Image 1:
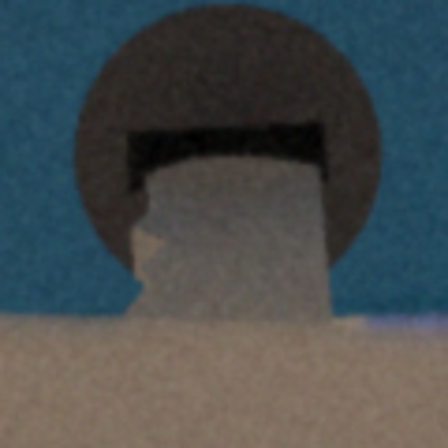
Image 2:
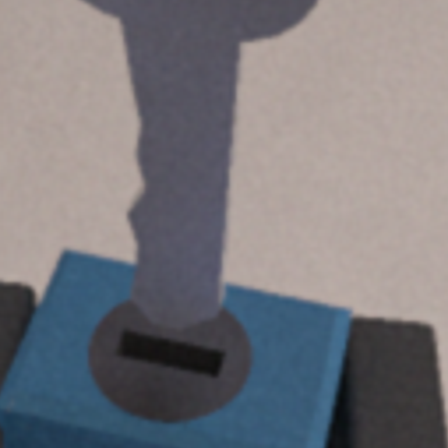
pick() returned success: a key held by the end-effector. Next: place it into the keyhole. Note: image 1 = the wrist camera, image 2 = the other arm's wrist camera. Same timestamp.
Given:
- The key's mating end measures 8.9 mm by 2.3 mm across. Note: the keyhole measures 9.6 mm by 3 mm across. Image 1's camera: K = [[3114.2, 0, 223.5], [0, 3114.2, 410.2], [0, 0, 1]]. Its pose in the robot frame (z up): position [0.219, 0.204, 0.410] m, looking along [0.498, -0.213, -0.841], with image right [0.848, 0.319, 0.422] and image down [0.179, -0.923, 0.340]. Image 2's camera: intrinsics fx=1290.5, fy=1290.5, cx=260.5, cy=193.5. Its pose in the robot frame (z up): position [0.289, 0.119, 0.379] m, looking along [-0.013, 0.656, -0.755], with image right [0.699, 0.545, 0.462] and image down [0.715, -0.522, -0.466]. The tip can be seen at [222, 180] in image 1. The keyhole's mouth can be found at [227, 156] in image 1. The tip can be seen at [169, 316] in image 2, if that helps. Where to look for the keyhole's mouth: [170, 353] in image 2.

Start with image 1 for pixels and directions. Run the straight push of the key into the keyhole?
Yes. It's lined up and straight, so guide it straight in.
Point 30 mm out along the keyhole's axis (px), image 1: [220, 317]
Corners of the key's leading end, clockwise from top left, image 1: [192, 158], [249, 155], [252, 203], [194, 205]
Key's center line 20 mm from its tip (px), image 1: [217, 287]
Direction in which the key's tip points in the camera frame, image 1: [0.01, -0.29, 0.96]
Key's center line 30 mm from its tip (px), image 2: [180, 51]
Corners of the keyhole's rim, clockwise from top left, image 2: [123, 329], [226, 352], [218, 378], [114, 355]
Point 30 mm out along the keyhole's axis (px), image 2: [180, 107]
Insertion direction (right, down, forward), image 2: [-0.08, 0.70, 0.71]
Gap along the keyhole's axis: 5.3 mm
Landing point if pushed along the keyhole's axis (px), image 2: [168, 353]
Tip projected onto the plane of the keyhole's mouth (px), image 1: [223, 157]
